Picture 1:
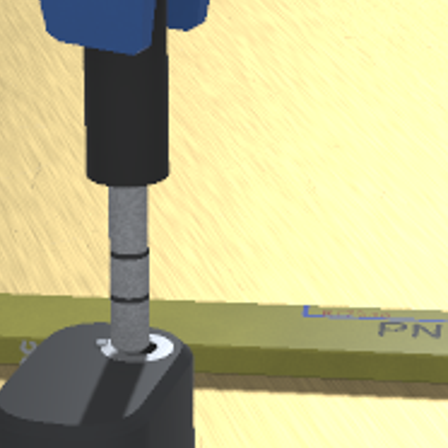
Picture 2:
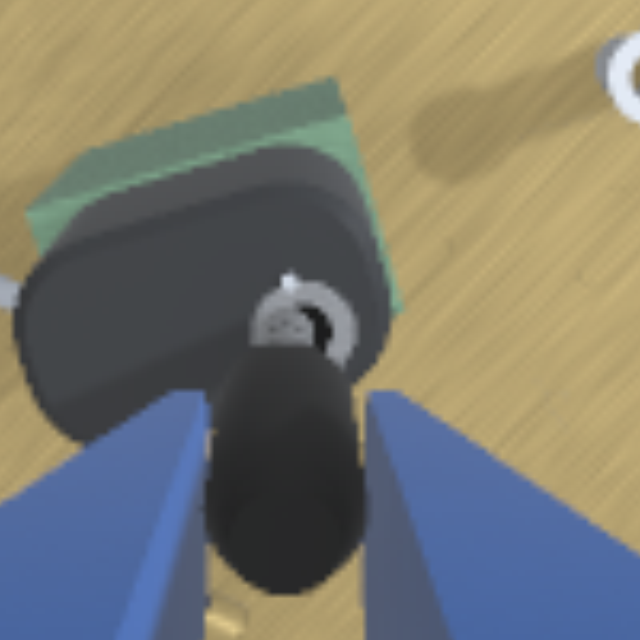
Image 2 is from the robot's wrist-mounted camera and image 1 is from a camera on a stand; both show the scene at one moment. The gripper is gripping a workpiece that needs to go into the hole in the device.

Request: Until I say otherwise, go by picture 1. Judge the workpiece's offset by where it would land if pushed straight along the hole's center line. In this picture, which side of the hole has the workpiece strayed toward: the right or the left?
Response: It has strayed toward the left.

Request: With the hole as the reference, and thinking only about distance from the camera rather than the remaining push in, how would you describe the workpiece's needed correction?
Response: Further from the camera

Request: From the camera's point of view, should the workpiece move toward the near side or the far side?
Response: Toward the far side.

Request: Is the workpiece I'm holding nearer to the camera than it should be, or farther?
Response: It's nearer than it should be.
